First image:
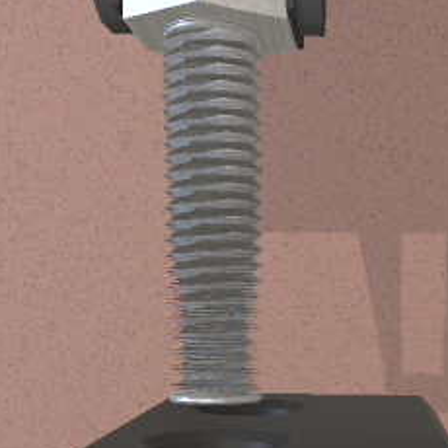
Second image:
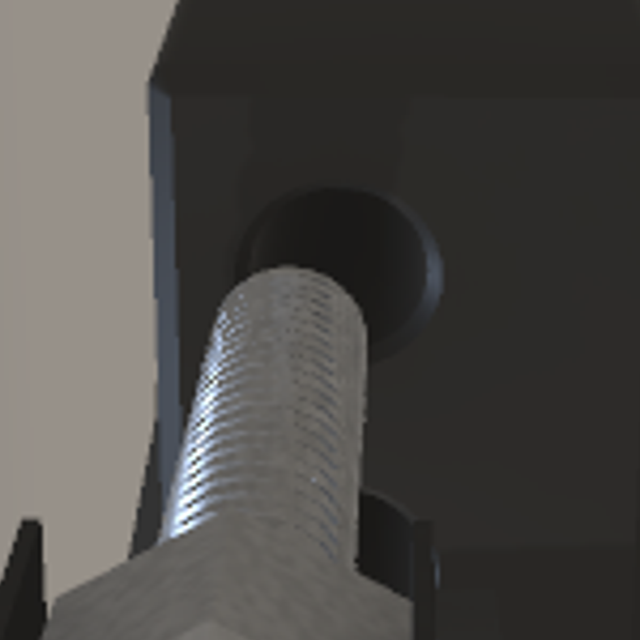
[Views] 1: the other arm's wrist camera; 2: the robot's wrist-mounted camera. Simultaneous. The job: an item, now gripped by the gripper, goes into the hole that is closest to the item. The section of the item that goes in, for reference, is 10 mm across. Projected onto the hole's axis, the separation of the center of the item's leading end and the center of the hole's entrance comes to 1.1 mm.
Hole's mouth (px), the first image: [249, 406]
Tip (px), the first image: [216, 401]
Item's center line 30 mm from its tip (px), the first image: [213, 105]
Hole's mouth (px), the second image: [338, 276]
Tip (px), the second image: [290, 336]
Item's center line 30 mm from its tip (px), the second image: [248, 604]
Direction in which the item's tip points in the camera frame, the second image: [0.01, -0.22, 0.97]
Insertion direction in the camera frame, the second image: [0.01, -0.28, 0.96]
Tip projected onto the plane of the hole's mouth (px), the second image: [291, 328]
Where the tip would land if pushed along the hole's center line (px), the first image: [216, 411]

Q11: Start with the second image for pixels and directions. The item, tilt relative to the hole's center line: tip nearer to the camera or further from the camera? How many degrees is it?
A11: Further, 3°

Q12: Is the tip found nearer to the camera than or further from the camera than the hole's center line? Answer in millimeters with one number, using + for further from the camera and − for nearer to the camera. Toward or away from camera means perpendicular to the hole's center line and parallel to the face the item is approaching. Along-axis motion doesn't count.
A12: +4.0

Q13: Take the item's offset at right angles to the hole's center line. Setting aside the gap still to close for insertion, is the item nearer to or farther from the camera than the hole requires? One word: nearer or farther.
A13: farther

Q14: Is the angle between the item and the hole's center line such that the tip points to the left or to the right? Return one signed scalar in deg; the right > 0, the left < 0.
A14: +1

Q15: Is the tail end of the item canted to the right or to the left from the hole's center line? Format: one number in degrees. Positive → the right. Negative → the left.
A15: -1

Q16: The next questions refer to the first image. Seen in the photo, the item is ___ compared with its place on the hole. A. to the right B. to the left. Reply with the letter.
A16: B
